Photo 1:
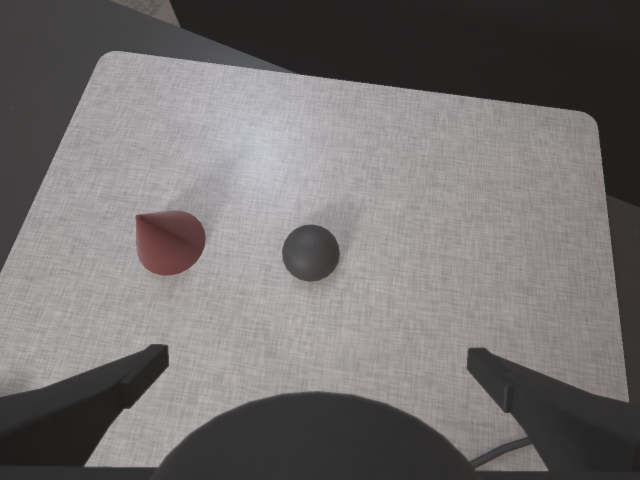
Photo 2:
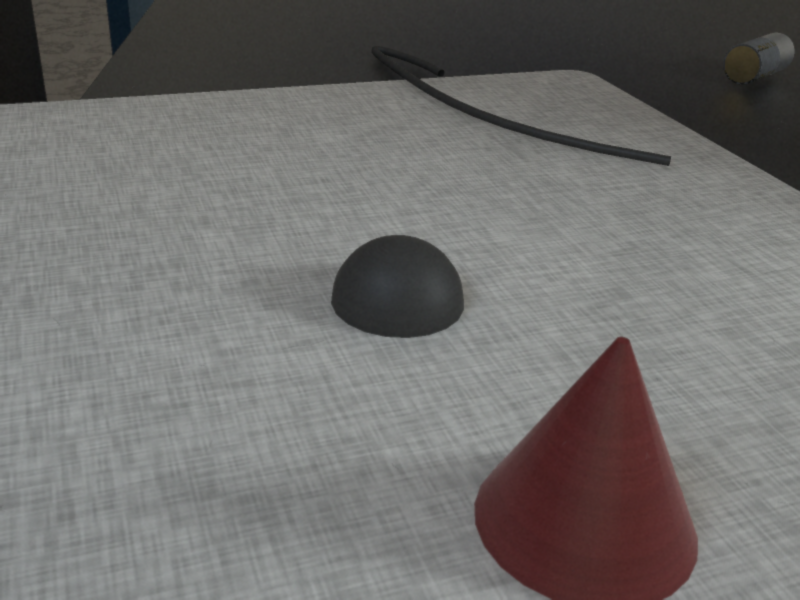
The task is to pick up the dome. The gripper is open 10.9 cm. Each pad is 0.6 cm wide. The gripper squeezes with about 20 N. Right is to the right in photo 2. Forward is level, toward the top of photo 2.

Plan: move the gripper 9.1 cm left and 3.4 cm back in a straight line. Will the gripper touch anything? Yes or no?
No
